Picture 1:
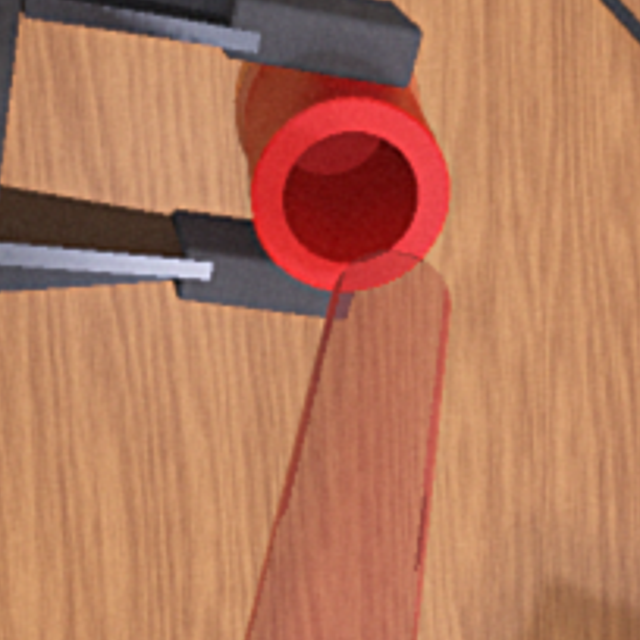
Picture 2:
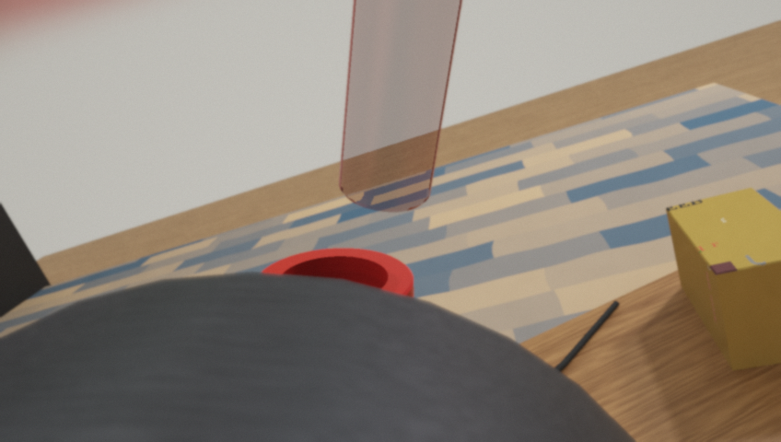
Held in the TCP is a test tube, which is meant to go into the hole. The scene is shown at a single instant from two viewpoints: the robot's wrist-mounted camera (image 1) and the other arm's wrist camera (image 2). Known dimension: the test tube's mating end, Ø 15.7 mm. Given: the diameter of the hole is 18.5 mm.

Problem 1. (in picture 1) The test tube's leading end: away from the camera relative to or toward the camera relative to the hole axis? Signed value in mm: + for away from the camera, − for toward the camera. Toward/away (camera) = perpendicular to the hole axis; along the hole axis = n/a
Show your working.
Picture 1: leading end at (391, 302), hole at (350, 198)
Picture 2: leading end at (384, 192), hole at (333, 277)
Let g be the gap along the axis, d the offset away from picture 1's camera, and s the offset to the right in picture 1
s ≈ 1.5 mm
In picture 1 it looks 14.2 mm out along the axis: 0.32 g + 0.95 d - 0.01 s = 14.2
In picture 2 it looks 13.9 mm out along the axis: 0.91 g + 0.16 d + 0.39 s = 13.9
Solving: g = 12.8 mm, d = 10.7 mm
Answer: +10.7
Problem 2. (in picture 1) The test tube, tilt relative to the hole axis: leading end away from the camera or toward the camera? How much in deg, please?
toward, 2°
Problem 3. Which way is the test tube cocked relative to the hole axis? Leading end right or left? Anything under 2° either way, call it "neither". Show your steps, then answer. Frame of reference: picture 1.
Leading end at (391, 302)
50 mm back along its center line: (351, 526)
If it were straight, that would be at (444, 488)
The difference has a component of 100.5 px left
At about 9.92 px/mm, that's 100.5 / 9.92 = 10.1 mm
Its back end leans asin(10.1 / 50) = 12° that way, so its leading end points right
Answer: right
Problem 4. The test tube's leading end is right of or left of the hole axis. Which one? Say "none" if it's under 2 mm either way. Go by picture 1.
none
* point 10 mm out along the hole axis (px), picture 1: (357, 222)
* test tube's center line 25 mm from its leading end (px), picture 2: (402, 43)
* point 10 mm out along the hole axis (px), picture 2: (330, 221)
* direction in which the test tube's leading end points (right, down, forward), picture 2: [-0.12, 0.87, 0.48]
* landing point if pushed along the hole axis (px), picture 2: (385, 261)
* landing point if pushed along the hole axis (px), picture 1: (381, 268)
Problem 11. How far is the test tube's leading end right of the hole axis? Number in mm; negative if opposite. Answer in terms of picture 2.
+9.1
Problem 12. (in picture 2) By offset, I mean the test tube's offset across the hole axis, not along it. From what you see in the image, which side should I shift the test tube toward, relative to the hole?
The left
